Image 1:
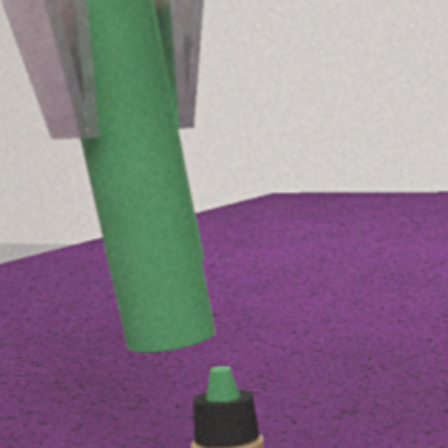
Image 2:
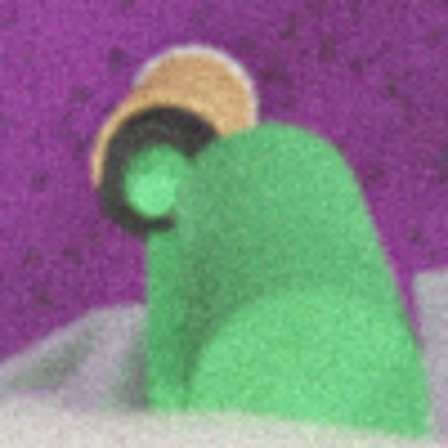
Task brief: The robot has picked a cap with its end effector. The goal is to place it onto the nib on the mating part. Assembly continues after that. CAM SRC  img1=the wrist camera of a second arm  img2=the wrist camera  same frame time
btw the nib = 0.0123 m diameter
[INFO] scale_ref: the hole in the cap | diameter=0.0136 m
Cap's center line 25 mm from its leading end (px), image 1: (141, 197)

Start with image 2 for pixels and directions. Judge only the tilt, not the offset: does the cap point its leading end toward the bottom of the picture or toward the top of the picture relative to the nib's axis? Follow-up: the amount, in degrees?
3 degrees up
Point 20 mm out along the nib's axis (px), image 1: (209, 260)

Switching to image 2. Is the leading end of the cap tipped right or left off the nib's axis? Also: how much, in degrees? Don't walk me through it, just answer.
4 degrees left

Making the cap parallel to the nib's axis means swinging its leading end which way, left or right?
Right
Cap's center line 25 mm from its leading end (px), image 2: (284, 286)

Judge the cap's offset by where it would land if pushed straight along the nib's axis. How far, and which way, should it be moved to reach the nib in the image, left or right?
10 mm left
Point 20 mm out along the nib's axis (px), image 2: (136, 231)
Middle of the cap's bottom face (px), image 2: (268, 213)
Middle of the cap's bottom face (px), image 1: (172, 340)
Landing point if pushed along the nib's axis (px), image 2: (271, 198)
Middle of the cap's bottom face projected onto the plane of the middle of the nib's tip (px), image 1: (176, 381)
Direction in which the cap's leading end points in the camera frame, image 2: [-0.08, -0.13, 0.99]
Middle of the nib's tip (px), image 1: (220, 369)
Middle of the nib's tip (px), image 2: (154, 191)
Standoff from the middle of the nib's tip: 8 mm

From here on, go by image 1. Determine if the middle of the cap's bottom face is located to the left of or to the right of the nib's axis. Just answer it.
Left

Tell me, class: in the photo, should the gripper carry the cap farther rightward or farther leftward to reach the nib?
It should carry it farther rightward.
